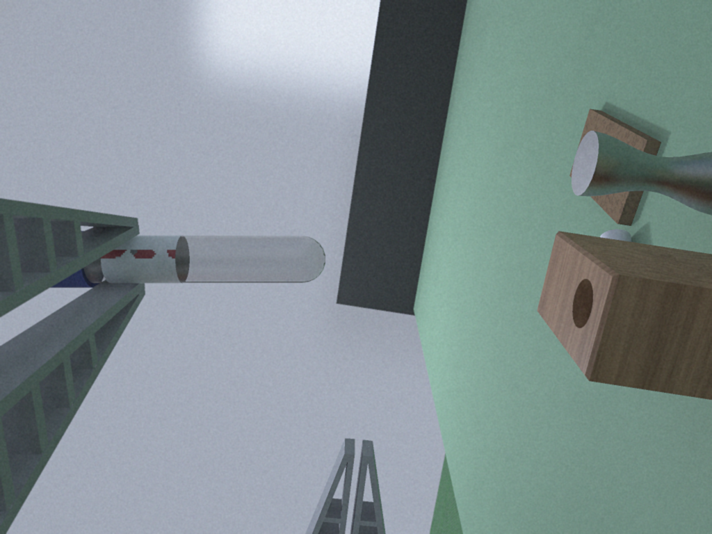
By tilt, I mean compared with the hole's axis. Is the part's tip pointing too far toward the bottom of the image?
No
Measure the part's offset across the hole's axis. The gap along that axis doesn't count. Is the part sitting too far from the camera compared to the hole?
No
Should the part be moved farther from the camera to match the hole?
Yes
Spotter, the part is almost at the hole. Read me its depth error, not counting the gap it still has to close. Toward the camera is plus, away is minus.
+7.4 mm
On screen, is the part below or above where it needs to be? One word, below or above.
above
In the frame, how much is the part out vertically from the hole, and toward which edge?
1.2 mm, toward the top edge
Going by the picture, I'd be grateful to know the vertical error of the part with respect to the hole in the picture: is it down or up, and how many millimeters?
Up, 1.2 mm
